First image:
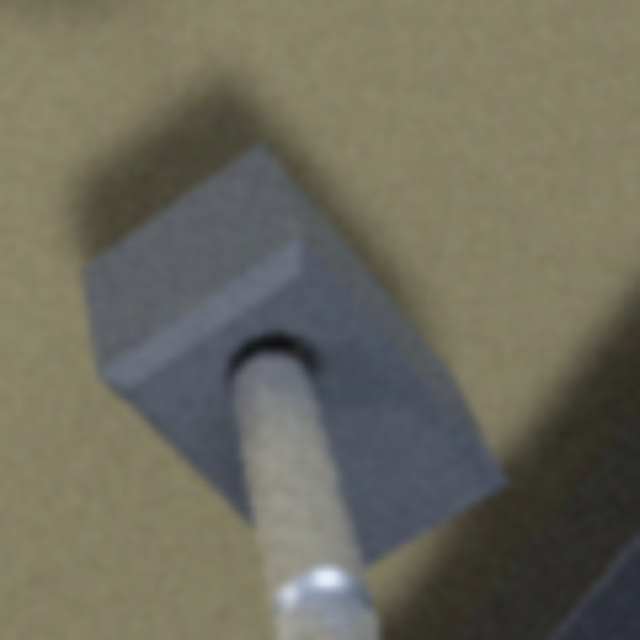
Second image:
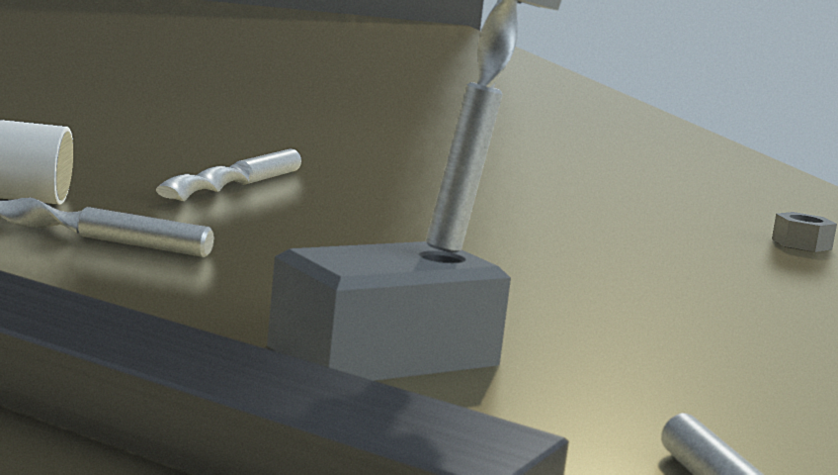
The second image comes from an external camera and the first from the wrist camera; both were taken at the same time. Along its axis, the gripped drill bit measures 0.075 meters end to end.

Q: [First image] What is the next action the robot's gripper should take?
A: Tilt the gripped drill bit's rear end 3 degrees right and 9 degrees away from the camera, pivoting on its leading end. Move the gripped drill bit 1 mm right. Then slide it straight in.
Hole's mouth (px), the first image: (273, 372)
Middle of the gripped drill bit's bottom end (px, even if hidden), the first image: (269, 384)
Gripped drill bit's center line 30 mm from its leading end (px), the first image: (317, 588)
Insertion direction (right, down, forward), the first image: [-0.10, -0.50, 0.86]
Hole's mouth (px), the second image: (442, 257)
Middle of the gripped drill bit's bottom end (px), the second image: (442, 248)
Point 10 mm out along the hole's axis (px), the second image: (447, 208)
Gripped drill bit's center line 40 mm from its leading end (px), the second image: (493, 53)
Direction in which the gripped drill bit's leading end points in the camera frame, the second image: [-0.25, 0.96, 0.14]
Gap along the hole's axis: 2 mm
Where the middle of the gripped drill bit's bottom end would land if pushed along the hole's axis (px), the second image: (441, 256)
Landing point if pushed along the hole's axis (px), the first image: (266, 374)
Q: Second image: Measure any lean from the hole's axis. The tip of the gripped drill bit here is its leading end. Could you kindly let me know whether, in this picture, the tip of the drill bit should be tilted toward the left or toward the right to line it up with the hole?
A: The tip should be tilted toward the right.
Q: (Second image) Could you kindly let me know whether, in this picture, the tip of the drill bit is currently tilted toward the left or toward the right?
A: The tip is tilted toward the left.
